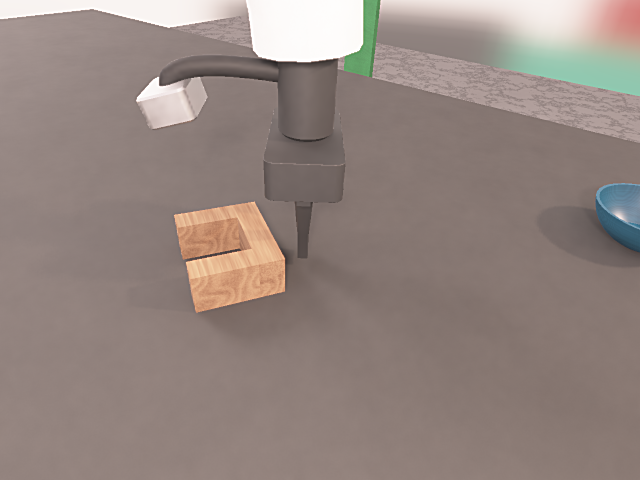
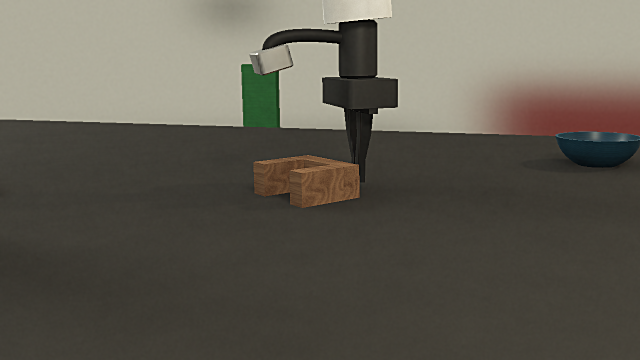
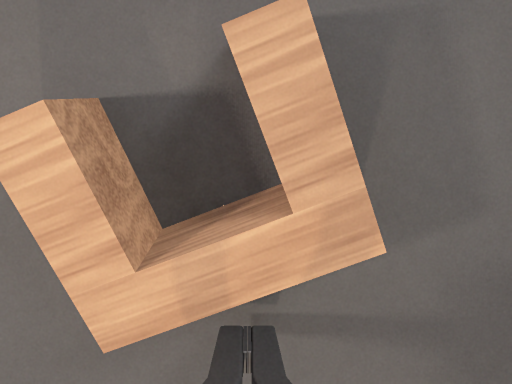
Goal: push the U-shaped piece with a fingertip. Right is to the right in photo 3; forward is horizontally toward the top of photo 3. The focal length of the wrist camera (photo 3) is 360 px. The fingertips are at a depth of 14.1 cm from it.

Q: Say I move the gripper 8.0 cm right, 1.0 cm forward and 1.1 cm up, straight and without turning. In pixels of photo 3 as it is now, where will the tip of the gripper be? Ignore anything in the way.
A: [470, 328]

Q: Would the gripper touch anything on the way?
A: No.
